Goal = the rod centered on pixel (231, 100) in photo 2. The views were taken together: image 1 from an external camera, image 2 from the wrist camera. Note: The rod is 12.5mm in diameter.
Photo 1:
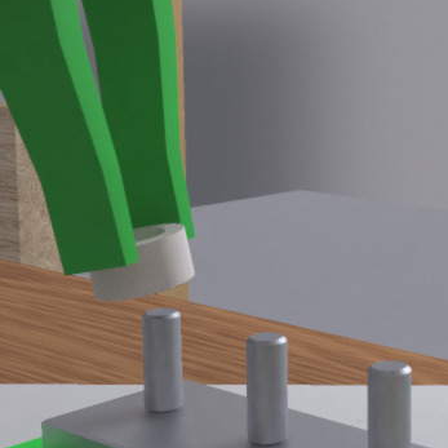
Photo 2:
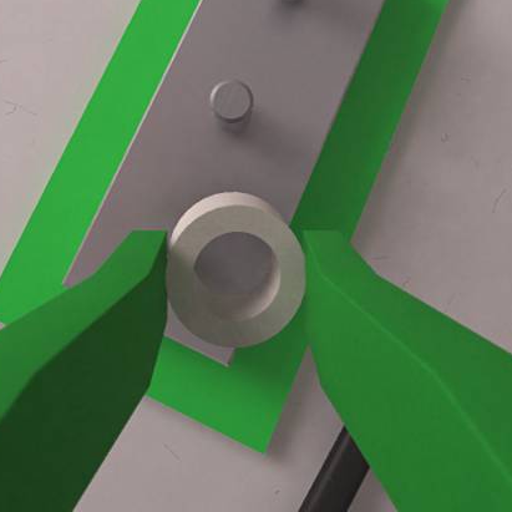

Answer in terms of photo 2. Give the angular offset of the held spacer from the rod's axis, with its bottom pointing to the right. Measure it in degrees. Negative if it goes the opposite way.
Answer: -4.3

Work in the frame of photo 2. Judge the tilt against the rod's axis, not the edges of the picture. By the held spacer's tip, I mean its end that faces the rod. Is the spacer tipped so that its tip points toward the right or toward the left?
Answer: Its tip points toward the left.

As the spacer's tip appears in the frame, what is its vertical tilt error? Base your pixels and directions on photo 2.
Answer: Tip tilted up

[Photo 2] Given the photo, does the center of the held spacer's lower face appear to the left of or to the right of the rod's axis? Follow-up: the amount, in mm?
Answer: 0 mm

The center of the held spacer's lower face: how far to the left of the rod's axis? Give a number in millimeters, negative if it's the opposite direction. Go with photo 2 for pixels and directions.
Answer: 0

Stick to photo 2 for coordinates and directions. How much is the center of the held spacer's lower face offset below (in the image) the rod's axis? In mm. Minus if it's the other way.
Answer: 40

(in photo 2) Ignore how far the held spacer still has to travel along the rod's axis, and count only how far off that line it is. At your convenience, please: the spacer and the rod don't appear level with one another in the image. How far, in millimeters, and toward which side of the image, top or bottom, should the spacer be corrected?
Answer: Toward the top, 40 mm
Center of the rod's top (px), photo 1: (266, 336)
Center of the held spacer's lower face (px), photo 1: (145, 285)
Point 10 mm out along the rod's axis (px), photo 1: (265, 304)
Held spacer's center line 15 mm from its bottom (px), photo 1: (134, 239)
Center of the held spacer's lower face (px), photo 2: (231, 255)
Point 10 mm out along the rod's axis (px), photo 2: (231, 95)
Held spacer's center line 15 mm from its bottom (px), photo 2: (236, 275)
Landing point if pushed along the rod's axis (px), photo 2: (231, 249)
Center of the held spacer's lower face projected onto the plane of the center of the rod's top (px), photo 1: (146, 328)

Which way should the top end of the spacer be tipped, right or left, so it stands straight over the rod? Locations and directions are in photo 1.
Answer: It should be tipped right.

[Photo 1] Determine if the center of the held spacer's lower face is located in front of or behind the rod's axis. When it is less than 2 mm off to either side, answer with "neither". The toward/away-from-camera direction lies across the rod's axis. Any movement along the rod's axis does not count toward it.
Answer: Behind
